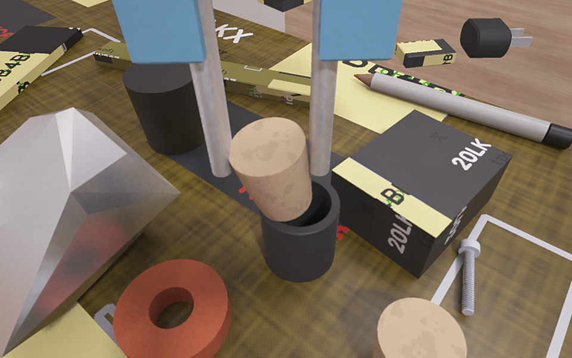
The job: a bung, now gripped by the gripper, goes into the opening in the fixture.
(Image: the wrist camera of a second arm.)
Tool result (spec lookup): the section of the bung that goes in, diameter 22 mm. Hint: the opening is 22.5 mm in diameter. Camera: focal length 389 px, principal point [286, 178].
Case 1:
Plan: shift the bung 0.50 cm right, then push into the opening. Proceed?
No. Swing the bung's upper end 11° right and 6° away from the camera, pivoting on its bottom. Then make that move, and slide it straight in.

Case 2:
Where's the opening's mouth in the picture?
[299, 201]

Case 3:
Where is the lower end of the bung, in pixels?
[285, 198]

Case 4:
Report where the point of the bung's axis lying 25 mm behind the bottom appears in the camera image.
[267, 149]

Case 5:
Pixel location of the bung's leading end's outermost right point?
[311, 195]

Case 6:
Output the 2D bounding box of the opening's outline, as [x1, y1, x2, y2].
[267, 178, 331, 226]

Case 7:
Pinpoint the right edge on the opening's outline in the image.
[331, 201]

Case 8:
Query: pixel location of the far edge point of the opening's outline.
[298, 178]

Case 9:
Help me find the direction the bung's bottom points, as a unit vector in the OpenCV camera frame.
[0.20, 0.61, 0.77]

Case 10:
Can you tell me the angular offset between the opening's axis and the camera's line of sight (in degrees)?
42°

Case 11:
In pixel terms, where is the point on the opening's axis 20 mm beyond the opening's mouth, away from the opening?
[299, 158]

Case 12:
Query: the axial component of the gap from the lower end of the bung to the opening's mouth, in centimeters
0.22 cm

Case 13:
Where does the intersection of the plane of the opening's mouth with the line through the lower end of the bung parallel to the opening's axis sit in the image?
[285, 202]

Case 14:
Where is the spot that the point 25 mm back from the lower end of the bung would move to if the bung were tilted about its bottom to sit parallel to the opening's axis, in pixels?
[283, 142]

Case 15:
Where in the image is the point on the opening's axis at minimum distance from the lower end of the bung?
[299, 197]
